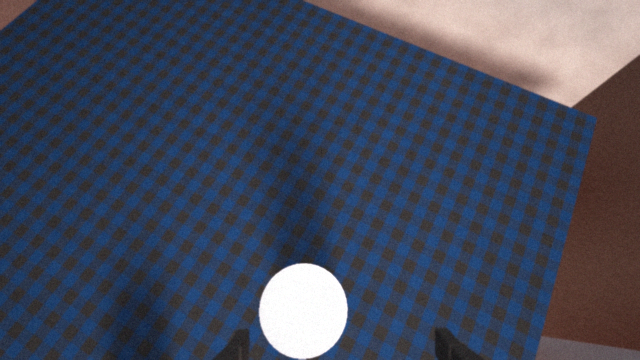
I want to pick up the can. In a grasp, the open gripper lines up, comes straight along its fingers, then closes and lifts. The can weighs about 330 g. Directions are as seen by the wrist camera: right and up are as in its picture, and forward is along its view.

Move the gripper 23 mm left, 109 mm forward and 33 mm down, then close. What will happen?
It's held firmly, and lifts cleanly.

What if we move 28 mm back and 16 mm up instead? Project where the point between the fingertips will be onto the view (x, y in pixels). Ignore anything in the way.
[348, 339]

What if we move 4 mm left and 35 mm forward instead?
[330, 309]

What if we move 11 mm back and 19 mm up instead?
[344, 308]

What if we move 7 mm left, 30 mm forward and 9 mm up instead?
[324, 296]

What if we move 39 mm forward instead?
[337, 306]

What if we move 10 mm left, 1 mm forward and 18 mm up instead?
[320, 301]
